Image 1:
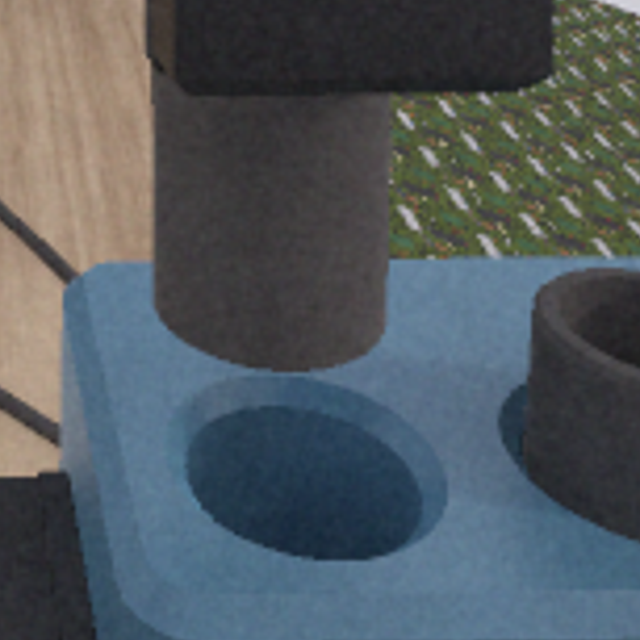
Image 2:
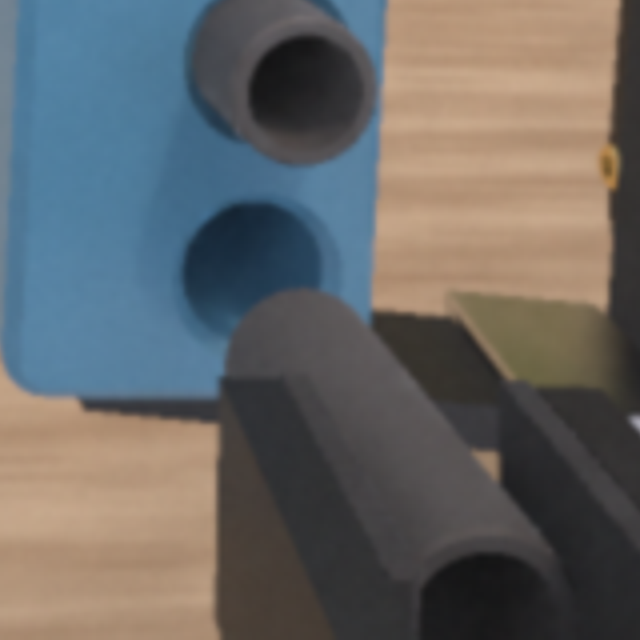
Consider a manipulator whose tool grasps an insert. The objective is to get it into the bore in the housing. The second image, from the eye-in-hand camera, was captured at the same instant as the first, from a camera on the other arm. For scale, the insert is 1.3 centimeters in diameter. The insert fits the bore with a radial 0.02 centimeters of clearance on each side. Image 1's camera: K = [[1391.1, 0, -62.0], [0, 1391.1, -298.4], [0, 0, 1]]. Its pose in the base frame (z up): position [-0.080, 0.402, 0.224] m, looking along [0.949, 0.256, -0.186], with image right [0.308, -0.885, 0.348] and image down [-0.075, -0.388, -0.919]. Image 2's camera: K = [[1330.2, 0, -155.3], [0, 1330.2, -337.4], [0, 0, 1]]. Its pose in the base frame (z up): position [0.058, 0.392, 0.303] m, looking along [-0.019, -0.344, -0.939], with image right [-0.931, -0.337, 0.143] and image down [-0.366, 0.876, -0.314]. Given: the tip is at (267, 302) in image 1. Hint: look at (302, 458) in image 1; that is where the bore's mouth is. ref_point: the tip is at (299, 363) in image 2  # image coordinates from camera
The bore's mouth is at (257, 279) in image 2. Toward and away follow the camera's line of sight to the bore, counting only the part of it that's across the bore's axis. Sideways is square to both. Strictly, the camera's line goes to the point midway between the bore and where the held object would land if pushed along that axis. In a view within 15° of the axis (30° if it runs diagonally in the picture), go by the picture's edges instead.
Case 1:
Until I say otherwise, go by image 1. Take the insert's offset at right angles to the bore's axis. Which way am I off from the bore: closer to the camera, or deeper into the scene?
Closer to the camera.

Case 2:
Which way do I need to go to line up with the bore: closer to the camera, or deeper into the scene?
Deeper into the scene.
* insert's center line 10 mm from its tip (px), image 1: (268, 136)
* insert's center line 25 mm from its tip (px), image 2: (452, 584)
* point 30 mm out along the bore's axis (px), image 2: (421, 492)
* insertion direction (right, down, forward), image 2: [-0.07, -0.03, 1.00]
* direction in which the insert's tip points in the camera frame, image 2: [-0.06, -0.05, 1.00]
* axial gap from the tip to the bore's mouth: 10 mm
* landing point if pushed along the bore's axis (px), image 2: (256, 304)
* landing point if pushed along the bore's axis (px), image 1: (261, 459)

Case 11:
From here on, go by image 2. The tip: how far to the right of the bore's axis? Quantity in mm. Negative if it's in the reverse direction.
-2

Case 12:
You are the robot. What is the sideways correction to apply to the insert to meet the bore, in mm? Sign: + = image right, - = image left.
+2 mm
